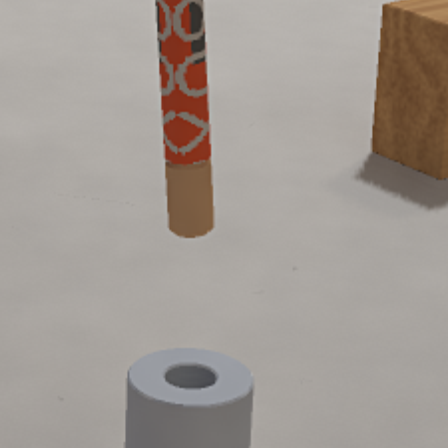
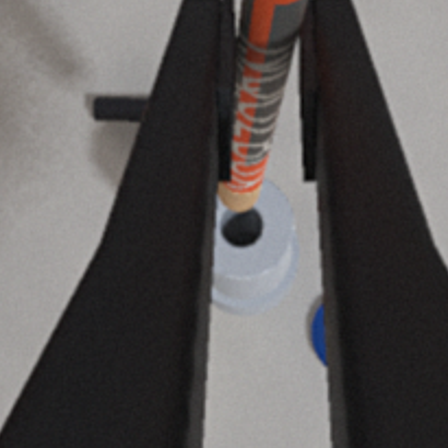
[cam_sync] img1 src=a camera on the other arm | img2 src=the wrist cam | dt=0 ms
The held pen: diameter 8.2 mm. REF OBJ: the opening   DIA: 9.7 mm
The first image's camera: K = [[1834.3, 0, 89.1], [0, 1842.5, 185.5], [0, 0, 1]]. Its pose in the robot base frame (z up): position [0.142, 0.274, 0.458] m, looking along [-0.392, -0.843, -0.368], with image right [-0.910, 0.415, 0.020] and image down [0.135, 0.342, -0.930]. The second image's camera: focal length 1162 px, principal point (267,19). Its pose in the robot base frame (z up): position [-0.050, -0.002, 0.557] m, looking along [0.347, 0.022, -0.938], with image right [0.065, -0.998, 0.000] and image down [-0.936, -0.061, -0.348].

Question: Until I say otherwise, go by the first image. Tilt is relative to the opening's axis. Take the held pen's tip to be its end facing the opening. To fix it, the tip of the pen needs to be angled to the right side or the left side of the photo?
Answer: It needs to be angled to the left side.
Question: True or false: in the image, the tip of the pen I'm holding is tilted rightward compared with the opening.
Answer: True
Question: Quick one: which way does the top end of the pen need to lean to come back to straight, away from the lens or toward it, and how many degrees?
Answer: Toward the lens, 2°
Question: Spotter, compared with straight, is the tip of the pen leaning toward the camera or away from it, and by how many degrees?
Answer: Toward the camera, 2°
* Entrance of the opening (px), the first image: (190,375)
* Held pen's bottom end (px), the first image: (191,231)
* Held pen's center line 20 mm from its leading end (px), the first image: (186,124)
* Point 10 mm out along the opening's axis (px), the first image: (192,326)
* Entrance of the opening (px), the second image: (241,224)
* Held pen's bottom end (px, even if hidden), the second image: (238,192)
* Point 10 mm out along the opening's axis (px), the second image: (240,216)
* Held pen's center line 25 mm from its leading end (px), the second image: (245,154)
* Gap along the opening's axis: 29.1 mm
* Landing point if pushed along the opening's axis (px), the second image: (241,219)
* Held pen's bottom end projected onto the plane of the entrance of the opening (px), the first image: (185,377)
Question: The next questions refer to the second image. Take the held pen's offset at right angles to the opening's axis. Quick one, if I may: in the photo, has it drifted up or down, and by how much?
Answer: Up, 1.1 mm
